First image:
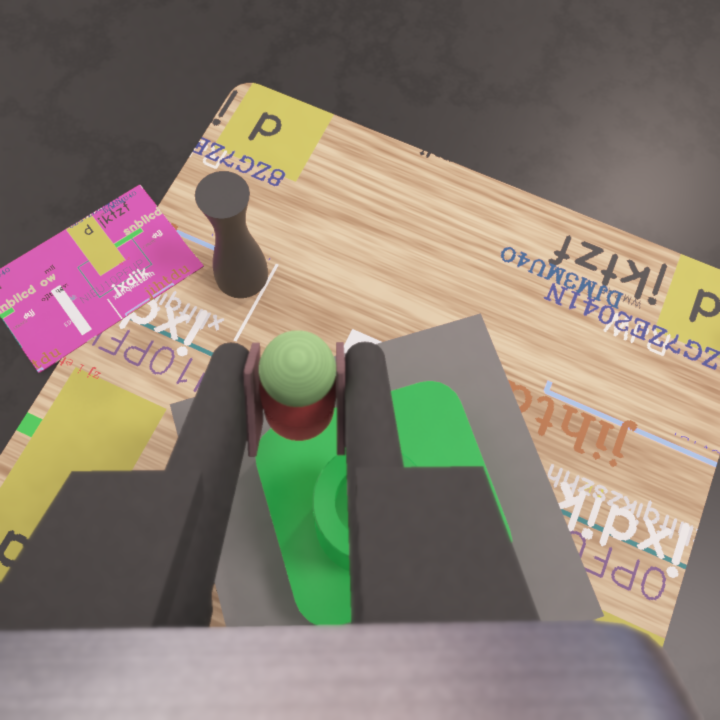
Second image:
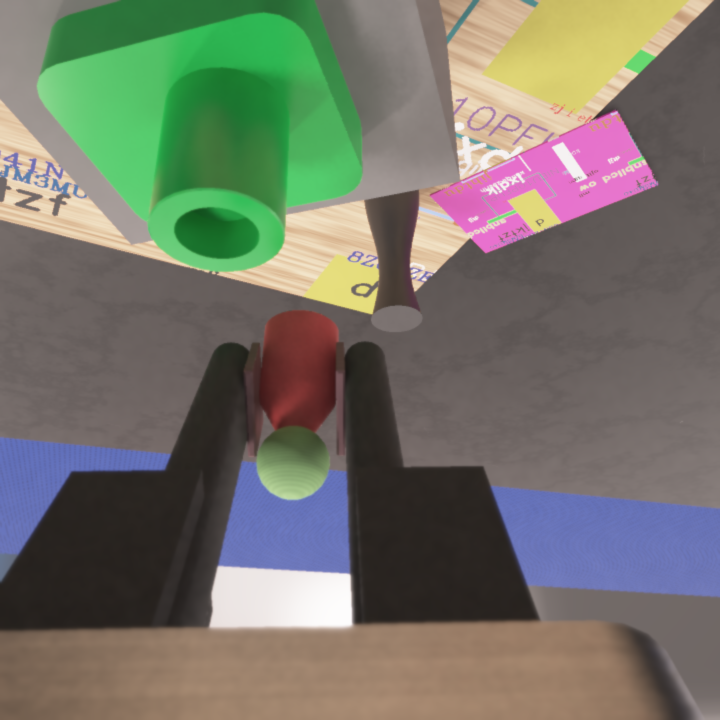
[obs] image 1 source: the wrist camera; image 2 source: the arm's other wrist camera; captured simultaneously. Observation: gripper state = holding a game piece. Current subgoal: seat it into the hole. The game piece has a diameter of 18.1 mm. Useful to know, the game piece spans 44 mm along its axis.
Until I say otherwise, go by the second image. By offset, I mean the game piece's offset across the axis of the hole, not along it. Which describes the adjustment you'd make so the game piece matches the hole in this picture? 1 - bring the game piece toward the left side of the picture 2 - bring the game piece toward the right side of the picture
1

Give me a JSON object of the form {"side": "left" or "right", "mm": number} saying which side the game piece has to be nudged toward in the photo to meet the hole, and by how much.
{"side": "left", "mm": 21.1}

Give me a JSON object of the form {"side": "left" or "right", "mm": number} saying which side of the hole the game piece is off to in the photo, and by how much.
{"side": "right", "mm": 21.1}

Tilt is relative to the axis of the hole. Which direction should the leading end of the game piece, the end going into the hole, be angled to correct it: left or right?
left

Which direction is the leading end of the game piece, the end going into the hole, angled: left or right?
right

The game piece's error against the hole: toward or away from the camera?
Away

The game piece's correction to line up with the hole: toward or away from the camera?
Toward

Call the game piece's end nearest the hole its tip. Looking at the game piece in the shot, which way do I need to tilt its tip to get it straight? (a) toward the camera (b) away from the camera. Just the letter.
a
